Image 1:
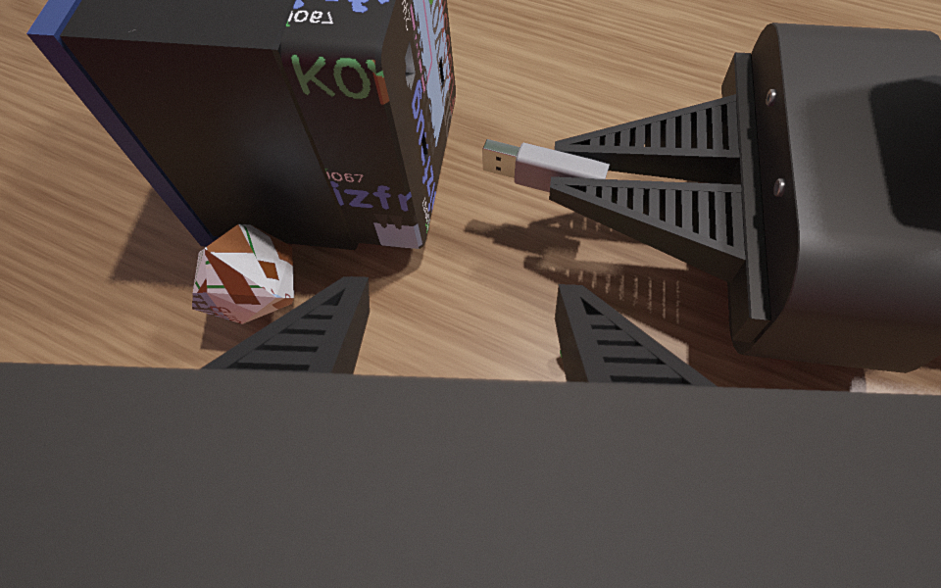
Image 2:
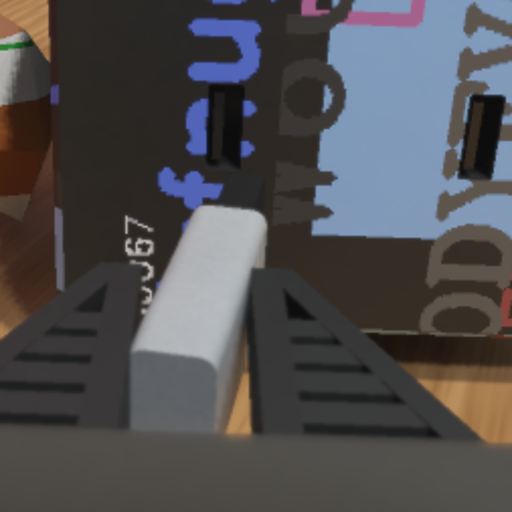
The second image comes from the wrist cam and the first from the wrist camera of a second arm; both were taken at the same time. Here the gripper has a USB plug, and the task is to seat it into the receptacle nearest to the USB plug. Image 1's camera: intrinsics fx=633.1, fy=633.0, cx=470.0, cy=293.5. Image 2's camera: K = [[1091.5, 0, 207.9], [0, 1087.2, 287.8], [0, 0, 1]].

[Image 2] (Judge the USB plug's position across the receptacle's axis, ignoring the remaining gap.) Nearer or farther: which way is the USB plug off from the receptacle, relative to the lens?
Farther
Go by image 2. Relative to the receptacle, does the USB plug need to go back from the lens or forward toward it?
Forward toward the lens, 4 mm.
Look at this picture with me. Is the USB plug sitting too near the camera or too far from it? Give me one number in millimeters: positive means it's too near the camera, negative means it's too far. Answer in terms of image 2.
-4 mm
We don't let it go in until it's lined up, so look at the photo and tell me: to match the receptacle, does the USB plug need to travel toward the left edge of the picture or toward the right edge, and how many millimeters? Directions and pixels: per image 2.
Toward the left edge, 2 mm
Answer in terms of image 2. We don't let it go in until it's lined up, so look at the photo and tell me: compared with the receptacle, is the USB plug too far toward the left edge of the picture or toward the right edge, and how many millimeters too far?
Toward the right edge, 2 mm
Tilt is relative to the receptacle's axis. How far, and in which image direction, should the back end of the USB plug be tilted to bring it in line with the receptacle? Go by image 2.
10° to the right
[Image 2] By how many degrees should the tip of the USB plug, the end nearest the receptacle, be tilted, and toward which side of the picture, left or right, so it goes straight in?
10° to the left
